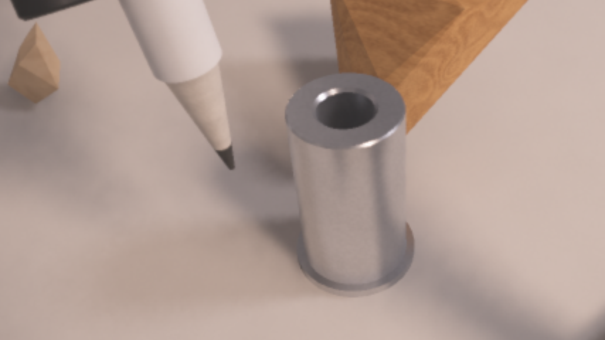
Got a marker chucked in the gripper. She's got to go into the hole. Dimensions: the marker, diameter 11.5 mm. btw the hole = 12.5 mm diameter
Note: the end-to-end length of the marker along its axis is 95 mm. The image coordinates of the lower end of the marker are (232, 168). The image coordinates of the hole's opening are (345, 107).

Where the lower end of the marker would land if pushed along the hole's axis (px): (235, 185)
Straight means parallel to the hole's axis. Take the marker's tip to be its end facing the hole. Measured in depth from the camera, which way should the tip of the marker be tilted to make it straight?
Away from the camera
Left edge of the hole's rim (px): (315, 111)
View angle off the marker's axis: 51°
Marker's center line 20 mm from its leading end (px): (195, 80)
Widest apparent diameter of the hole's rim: 60 px
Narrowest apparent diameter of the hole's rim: 37 px
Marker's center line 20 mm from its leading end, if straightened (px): (211, 79)
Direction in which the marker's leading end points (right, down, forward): [0.18, 0.74, 0.65]
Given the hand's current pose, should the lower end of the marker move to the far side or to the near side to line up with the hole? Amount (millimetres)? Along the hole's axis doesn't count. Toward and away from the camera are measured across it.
Far side, 18.4 mm
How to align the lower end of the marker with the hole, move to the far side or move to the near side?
Far side
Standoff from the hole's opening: 4.4 mm
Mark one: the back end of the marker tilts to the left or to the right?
left
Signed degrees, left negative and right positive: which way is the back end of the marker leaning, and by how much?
-8°
